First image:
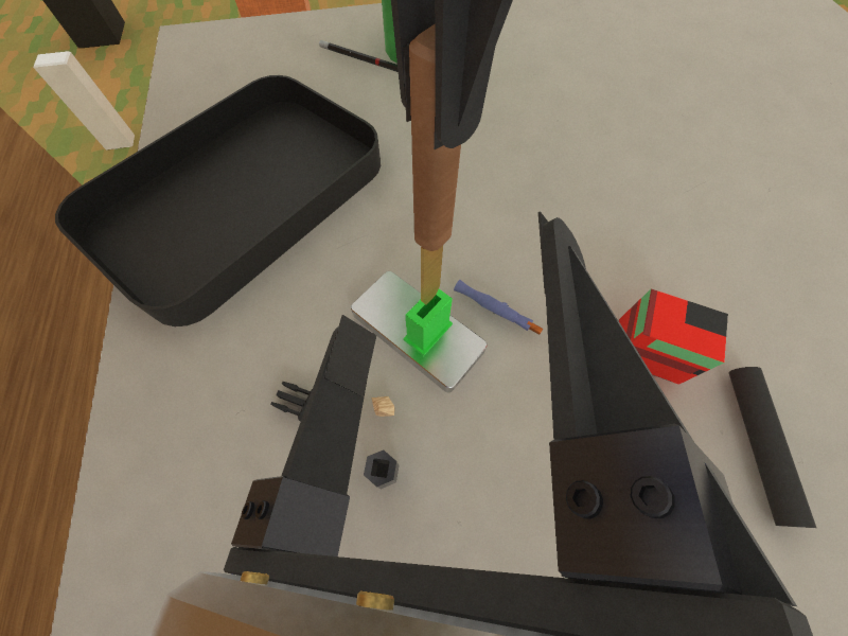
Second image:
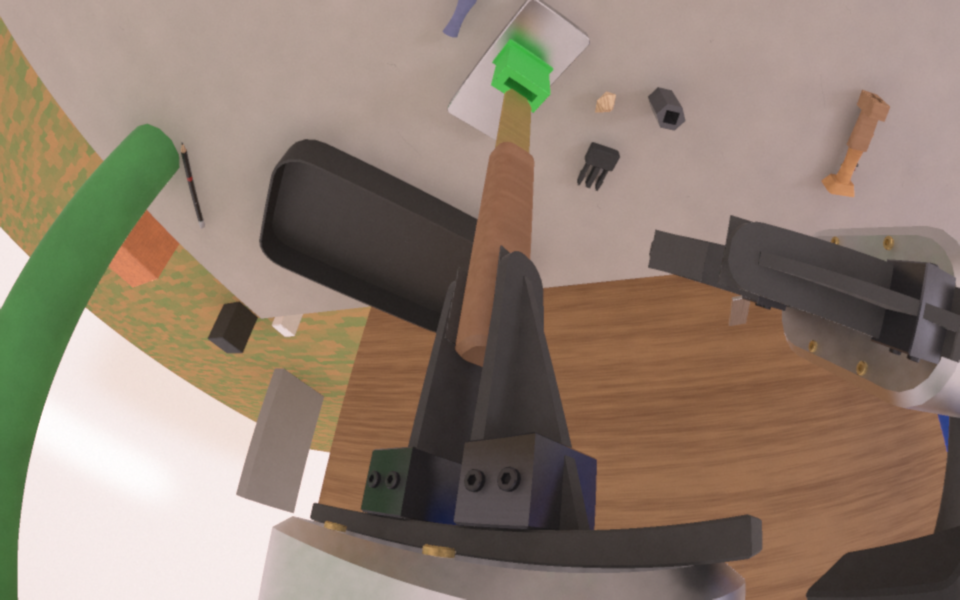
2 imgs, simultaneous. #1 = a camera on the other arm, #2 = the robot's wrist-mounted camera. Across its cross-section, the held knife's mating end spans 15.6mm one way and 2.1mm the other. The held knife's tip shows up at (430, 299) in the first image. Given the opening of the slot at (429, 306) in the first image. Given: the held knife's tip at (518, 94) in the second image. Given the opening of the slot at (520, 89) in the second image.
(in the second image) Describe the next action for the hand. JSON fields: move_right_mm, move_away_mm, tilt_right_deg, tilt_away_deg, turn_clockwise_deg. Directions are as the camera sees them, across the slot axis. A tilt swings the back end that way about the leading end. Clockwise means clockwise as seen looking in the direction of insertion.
{"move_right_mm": 0.9, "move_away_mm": 0.5, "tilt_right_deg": 0, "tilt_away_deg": 0, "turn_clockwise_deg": 0}
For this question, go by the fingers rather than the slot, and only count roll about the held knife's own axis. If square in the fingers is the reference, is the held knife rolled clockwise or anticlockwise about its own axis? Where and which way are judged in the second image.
Anticlockwise
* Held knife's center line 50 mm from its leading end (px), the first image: (432, 252)
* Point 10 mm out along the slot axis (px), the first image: (429, 298)
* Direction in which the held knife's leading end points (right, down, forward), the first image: [0.00, 0.44, 0.90]
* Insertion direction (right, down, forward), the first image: [0.00, 0.44, 0.90]
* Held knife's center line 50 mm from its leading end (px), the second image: (513, 142)
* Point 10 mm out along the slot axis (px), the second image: (520, 97)
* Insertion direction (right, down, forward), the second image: [0.12, -0.81, 0.57]
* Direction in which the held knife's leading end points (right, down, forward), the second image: [0.12, -0.81, 0.57]
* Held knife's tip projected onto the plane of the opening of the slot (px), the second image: (519, 88)
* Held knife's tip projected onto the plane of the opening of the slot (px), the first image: (430, 305)
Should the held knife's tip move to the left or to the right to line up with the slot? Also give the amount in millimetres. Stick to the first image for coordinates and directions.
Left, 0.6 mm
